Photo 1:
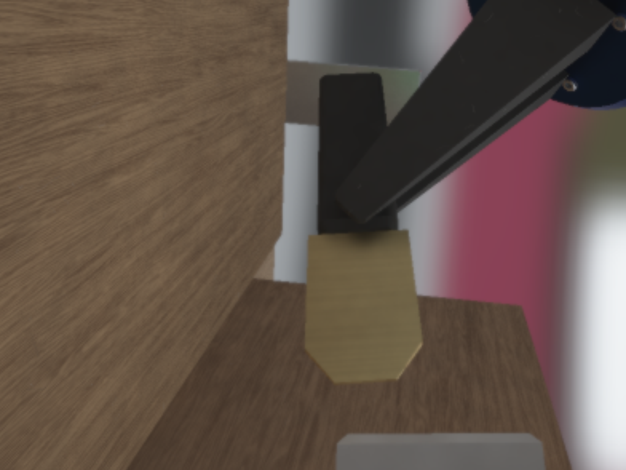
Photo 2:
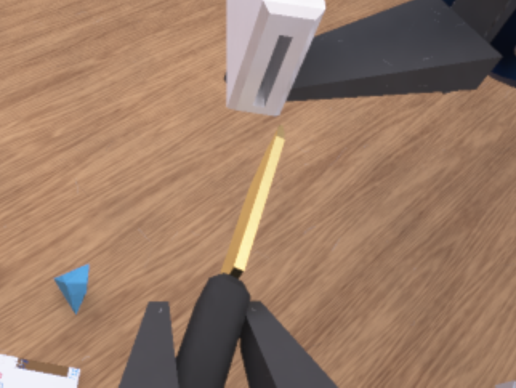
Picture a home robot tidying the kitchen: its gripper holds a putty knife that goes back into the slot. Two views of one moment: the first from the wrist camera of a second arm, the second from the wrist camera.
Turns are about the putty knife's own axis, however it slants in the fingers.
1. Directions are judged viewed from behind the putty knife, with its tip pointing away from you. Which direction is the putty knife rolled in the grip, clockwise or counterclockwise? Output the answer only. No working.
Clockwise
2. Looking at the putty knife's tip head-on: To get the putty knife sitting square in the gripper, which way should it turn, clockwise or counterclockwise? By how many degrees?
Clockwise, 8 deg
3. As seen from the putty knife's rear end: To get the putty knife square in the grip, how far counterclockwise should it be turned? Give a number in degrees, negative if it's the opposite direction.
8
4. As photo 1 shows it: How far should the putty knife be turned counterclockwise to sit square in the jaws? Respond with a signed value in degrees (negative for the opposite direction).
-8
